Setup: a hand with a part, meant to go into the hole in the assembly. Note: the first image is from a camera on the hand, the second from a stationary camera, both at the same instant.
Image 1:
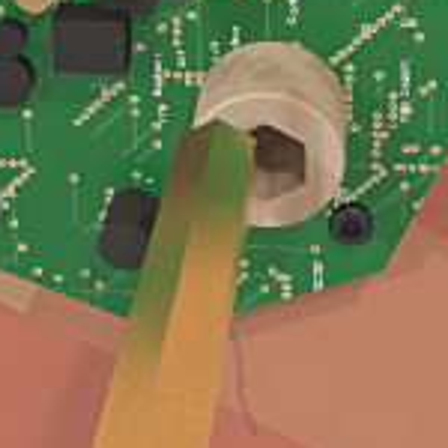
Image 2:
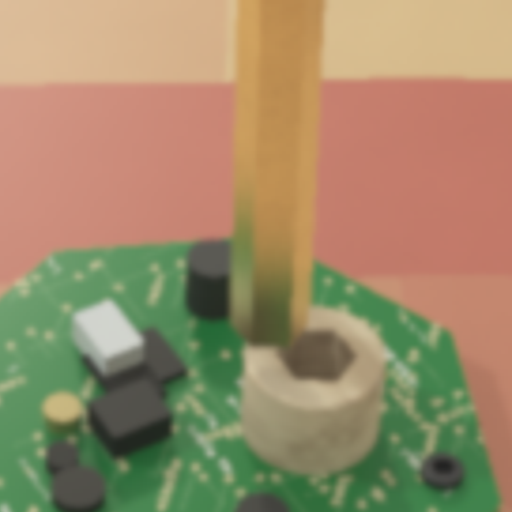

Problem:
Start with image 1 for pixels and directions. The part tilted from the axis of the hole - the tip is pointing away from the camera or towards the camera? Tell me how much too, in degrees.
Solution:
1 degree away
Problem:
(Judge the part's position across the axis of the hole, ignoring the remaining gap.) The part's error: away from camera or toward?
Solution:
Toward the camera.
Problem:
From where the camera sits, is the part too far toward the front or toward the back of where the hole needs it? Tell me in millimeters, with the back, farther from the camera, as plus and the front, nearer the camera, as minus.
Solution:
-2.8 mm
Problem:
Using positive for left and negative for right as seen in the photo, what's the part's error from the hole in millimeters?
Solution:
+5.1 mm
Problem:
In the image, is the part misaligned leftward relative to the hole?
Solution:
Yes
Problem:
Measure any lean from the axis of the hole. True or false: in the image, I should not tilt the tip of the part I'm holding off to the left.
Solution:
False
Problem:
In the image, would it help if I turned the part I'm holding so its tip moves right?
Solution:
No
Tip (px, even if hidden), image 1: [218, 153]
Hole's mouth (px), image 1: [265, 163]
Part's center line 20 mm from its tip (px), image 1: [194, 262]
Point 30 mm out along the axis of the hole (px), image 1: [245, 341]
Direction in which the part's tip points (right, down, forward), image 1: [0.12, -0.35, 0.93]
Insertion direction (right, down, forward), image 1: [0.09, -0.38, 0.92]
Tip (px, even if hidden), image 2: [269, 326]
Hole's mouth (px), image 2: [316, 354]
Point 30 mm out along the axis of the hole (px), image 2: [336, 168]
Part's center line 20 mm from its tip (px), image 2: [273, 201]
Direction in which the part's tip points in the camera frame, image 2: [0.03, 0.69, 0.73]
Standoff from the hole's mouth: 0.0041 m
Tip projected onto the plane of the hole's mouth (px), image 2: [267, 350]
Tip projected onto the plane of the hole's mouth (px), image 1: [221, 134]
